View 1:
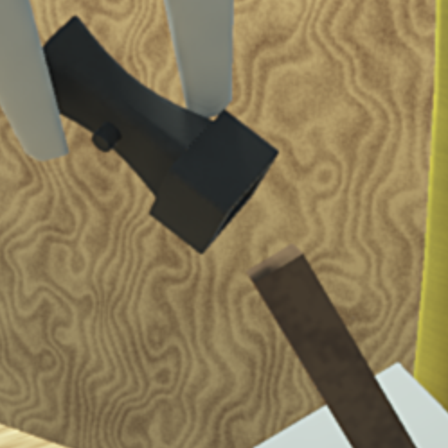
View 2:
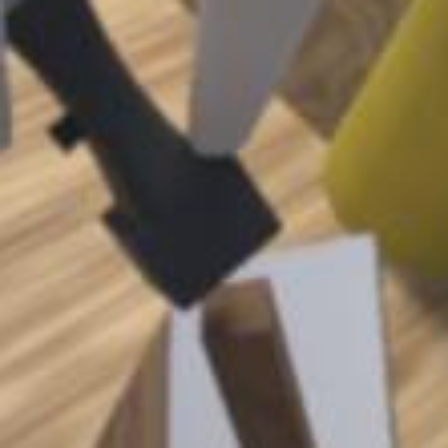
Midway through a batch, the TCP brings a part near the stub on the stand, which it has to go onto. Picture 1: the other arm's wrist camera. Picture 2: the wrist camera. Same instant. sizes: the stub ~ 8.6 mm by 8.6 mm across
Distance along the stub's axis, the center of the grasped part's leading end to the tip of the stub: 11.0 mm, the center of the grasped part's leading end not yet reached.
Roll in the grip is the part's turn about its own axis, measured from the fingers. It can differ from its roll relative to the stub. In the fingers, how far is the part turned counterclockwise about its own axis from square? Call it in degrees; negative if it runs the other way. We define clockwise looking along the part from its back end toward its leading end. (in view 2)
+19
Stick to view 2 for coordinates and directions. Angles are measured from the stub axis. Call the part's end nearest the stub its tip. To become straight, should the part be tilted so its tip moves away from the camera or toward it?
It should be tilted so its tip moves away from the camera.
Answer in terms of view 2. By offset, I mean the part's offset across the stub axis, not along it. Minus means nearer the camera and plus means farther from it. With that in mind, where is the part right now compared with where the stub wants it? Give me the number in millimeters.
-2.2 mm
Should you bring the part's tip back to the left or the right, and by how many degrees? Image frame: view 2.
The left, 16°
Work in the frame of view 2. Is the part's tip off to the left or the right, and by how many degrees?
The right, 16°
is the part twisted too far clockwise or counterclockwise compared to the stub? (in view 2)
counterclockwise
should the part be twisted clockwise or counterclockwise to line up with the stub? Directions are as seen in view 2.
clockwise
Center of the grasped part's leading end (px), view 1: (240, 204)
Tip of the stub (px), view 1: (273, 262)
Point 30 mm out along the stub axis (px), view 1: (173, 93)
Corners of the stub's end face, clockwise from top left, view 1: (245, 271), (292, 243), (303, 253), (254, 283)
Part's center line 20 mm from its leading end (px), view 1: (135, 123)
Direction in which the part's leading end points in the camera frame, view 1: [0.78, 0.62, -0.07]
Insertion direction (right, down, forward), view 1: [0.52, 0.82, 0.26]
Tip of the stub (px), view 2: (234, 307)
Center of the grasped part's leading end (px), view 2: (214, 258)
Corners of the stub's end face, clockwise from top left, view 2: (200, 287), (268, 275), (269, 328), (200, 340)
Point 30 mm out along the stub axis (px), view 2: (172, 114)
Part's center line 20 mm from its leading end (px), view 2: (112, 114)
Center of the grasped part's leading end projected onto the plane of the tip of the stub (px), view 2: (235, 321)
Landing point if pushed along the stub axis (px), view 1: (276, 265)
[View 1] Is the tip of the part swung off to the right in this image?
Yes.
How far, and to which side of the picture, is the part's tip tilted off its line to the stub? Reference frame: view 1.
21° to the right
